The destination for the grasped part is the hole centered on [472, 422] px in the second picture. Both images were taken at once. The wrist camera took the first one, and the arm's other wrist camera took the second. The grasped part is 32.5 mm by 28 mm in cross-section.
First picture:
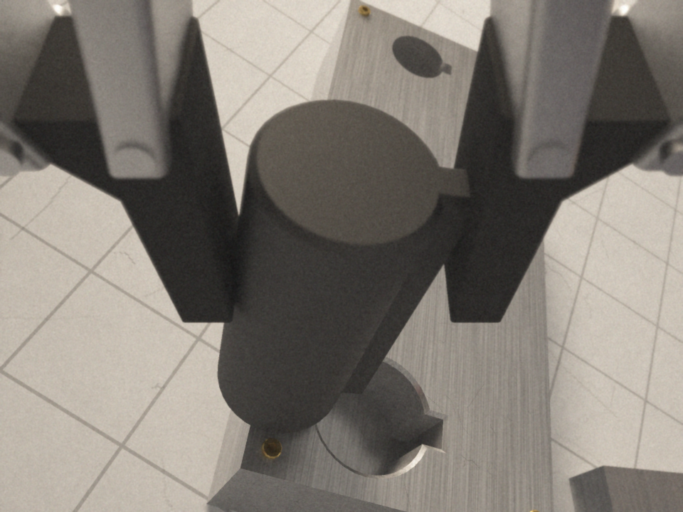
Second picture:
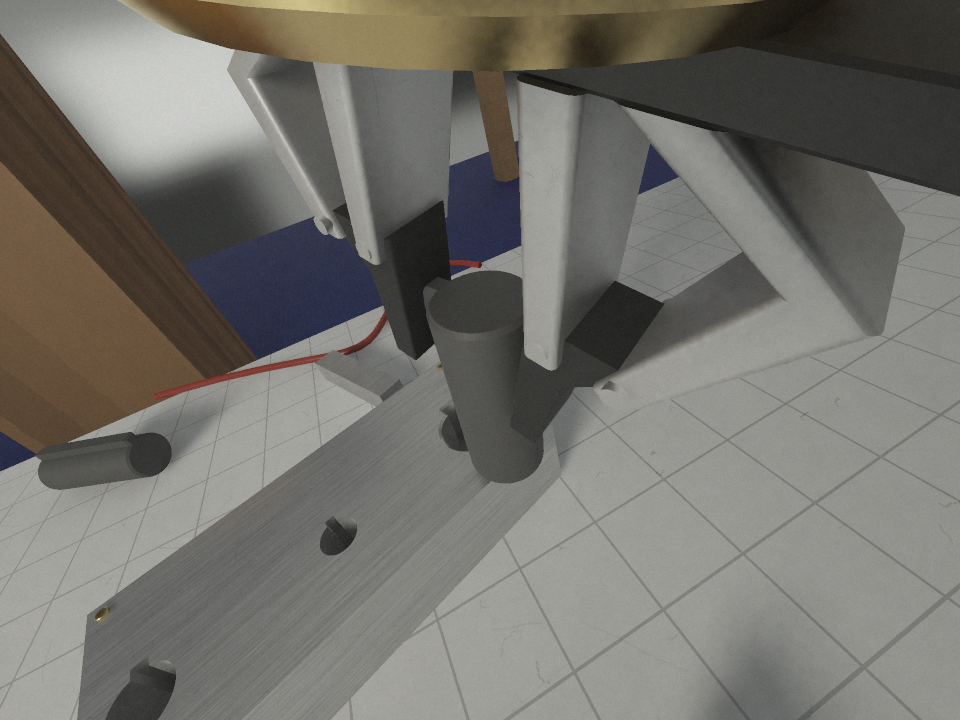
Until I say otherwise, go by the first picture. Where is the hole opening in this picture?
(373, 412)
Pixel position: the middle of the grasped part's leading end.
(280, 373)
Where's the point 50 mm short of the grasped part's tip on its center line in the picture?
(321, 252)
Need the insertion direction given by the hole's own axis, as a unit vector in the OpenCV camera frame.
[-0.35, 0.50, 0.79]
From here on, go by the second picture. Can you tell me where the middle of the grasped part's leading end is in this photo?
(506, 450)
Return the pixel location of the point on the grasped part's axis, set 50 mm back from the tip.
(490, 359)
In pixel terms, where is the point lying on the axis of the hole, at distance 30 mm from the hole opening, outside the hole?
(452, 371)
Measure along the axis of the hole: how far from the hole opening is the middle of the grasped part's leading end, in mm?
2.1 mm
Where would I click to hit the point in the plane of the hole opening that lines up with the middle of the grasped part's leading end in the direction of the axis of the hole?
(507, 453)
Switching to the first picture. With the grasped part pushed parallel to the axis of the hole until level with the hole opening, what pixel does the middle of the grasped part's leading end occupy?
(277, 377)
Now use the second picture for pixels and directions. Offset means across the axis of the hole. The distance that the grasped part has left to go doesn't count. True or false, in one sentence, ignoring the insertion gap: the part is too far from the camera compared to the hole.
False, it is not too far from the camera.
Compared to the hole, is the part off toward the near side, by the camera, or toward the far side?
Toward the near side, 22.1 mm.
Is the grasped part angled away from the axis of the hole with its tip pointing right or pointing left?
left
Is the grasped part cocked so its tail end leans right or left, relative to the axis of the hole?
right
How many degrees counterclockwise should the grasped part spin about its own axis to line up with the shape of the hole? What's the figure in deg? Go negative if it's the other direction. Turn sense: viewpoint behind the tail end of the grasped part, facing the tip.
-8
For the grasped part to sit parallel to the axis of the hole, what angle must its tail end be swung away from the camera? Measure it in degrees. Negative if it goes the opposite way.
8
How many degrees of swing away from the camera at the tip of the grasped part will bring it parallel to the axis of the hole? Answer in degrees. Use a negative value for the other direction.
-8
